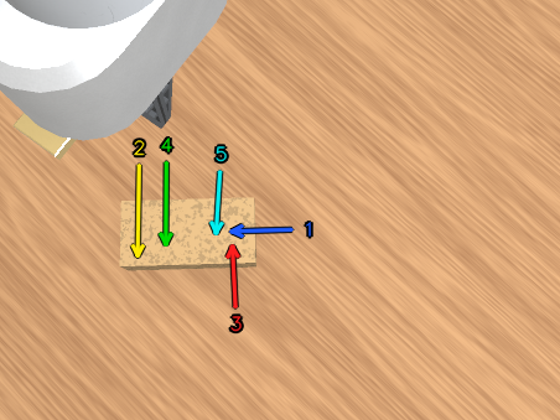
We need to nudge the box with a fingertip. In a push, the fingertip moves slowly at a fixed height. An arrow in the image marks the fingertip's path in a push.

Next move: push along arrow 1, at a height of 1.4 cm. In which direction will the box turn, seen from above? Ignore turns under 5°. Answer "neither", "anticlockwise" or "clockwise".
neither
